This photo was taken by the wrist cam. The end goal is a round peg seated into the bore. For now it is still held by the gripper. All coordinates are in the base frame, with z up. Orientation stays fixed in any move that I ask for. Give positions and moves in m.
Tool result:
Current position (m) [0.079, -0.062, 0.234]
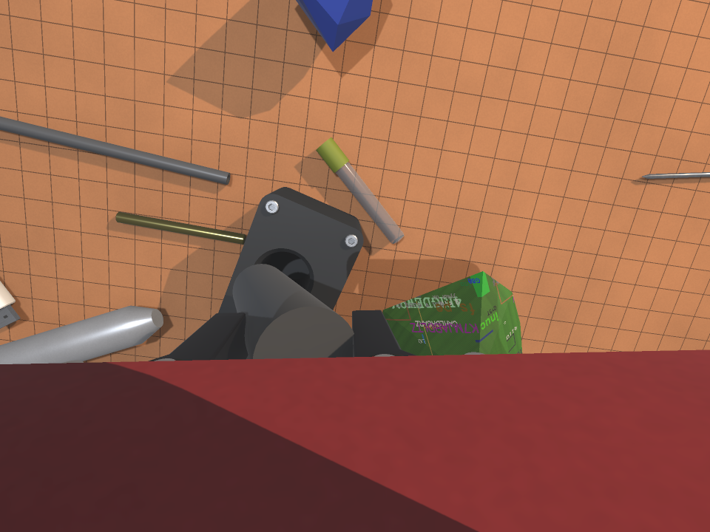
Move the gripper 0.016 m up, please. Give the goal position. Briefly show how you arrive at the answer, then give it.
Now at [0.079, -0.062, 0.234]
Move by [0.000, 0.000, 0.016]
x: 0.079 + 0.000 = 0.079
y: -0.062 + 0.000 = -0.062
z: 0.234 + 0.016 = 0.250
=> [0.079, -0.062, 0.250]
